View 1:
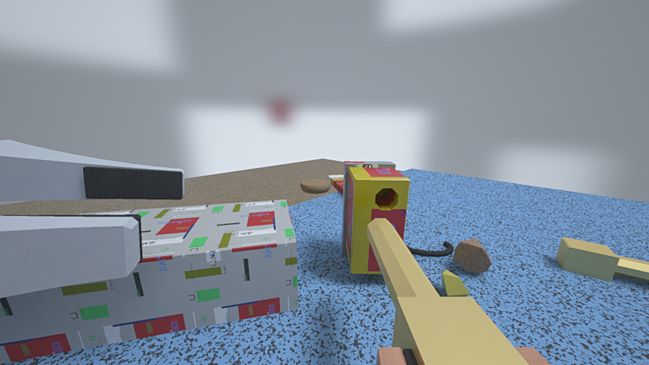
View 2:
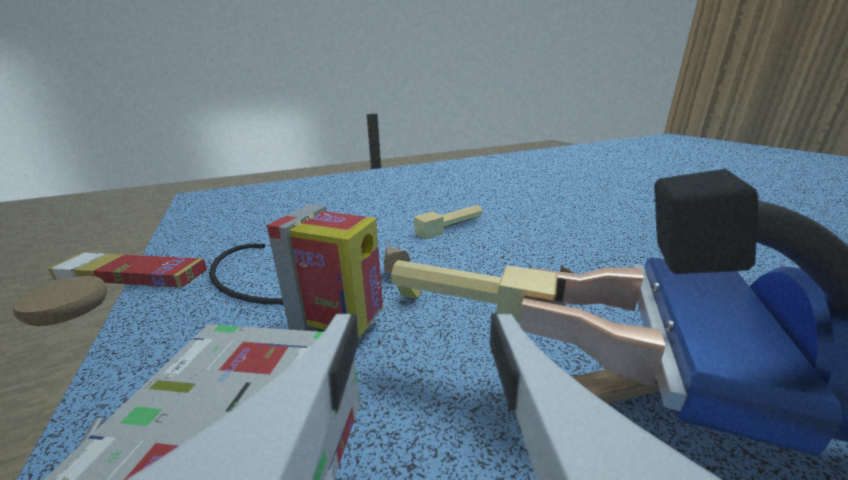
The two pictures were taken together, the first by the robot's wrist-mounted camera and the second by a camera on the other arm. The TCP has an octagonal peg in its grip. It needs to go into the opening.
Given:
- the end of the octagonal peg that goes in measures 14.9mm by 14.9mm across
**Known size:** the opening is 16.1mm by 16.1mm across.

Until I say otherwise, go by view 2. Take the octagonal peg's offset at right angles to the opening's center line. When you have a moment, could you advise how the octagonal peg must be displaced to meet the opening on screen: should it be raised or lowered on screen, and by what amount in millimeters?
Raised, 14.4 mm
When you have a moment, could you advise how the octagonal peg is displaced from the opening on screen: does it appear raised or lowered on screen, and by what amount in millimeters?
Lowered, 14.4 mm
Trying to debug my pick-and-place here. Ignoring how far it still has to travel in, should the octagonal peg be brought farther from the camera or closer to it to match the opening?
Farther
